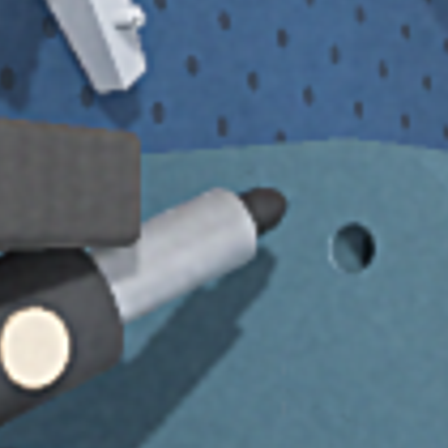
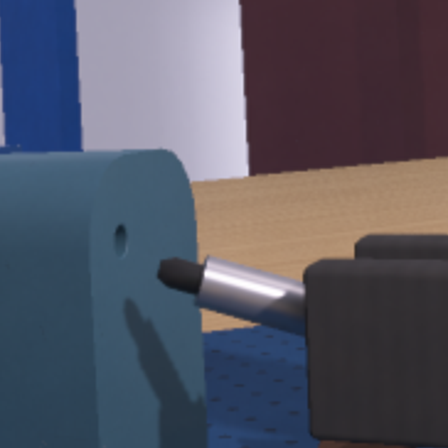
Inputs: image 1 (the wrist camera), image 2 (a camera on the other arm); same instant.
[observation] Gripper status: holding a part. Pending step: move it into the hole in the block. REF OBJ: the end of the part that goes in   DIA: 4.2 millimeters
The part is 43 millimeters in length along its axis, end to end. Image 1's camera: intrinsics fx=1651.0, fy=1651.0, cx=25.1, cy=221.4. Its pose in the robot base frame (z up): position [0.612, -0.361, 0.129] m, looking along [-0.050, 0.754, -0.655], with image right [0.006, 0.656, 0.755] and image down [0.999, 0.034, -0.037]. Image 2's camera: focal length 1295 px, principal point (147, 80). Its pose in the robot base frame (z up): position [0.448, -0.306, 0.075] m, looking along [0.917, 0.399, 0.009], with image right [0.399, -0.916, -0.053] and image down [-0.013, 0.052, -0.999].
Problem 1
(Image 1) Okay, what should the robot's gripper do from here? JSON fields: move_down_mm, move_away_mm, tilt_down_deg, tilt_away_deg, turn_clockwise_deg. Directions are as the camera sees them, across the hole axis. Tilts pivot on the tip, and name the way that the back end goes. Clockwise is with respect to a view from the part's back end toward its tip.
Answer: {"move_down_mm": 3.8, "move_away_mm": -3.5, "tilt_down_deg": -25, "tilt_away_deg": -18, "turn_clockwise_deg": 0}
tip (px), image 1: (278, 201)
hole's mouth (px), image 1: (351, 248)
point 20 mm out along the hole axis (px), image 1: (225, 243)
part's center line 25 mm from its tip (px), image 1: (49, 314)
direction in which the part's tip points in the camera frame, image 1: [0.81, -0.37, 0.46]
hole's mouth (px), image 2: (121, 241)
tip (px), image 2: (158, 268)
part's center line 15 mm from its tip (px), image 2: (268, 299)
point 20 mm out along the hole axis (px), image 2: (261, 240)
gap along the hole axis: 0.71 cm
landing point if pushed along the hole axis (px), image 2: (109, 268)
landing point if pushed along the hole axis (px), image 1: (320, 204)

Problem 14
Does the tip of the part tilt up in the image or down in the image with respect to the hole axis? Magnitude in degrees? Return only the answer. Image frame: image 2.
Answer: up, 16°
